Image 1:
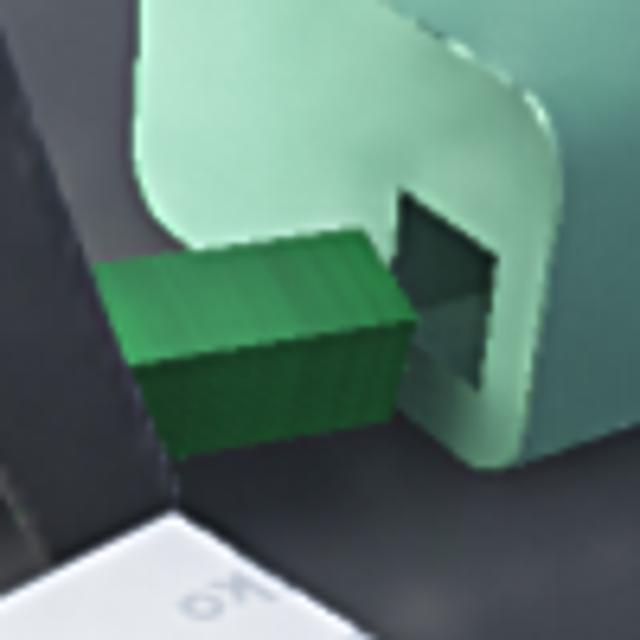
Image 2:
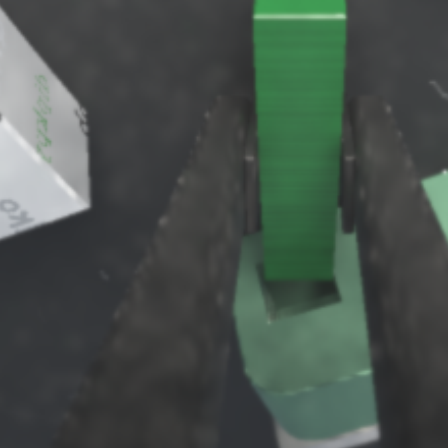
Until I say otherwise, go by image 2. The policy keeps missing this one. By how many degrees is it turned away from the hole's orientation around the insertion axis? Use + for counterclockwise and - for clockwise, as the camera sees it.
-13°

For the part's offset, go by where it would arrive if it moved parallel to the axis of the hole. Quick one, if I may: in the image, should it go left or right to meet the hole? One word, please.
left

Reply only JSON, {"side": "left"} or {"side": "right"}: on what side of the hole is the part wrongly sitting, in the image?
{"side": "right"}

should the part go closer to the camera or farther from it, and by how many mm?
closer to the camera, 2.6 mm

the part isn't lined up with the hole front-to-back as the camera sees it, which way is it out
back, away from the camera

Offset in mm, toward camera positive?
-2.6 mm

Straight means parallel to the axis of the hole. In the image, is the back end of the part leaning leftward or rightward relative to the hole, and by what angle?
Rightward, 12°
